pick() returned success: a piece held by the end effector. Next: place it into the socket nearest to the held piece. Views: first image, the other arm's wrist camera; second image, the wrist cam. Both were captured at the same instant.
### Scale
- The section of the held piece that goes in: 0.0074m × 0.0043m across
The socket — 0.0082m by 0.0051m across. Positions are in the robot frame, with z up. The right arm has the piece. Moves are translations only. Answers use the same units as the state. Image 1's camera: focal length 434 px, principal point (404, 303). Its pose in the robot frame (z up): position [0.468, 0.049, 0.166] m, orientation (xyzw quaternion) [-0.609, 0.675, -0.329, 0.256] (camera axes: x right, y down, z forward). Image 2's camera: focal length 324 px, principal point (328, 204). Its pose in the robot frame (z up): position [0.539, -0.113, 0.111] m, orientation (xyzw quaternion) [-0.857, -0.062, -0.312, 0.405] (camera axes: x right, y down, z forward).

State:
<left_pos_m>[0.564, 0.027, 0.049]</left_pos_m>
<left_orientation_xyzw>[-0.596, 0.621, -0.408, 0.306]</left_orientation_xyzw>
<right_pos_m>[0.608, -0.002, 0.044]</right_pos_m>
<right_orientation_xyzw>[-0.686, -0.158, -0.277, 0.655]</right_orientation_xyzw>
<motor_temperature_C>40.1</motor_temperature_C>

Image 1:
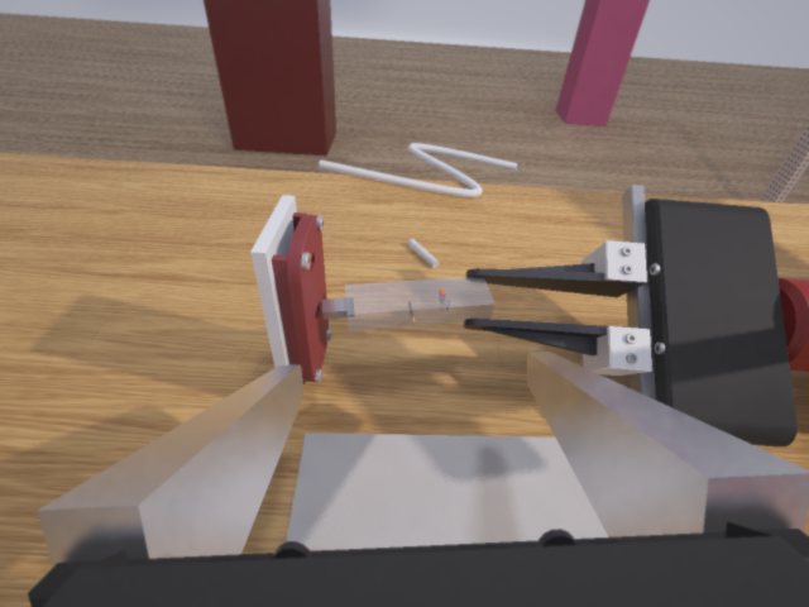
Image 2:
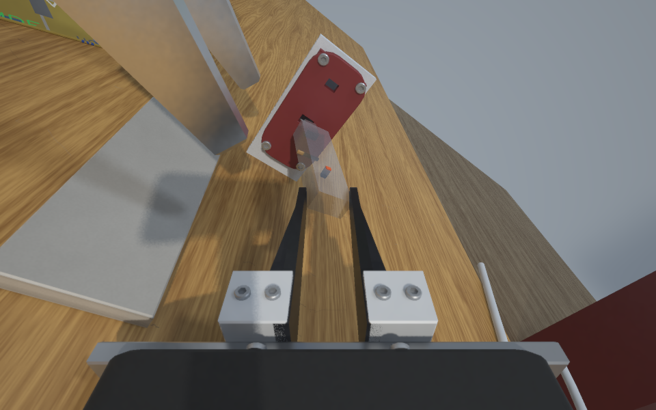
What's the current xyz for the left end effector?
[0.564, 0.027, 0.049]
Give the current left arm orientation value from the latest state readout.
[-0.596, 0.621, -0.408, 0.306]
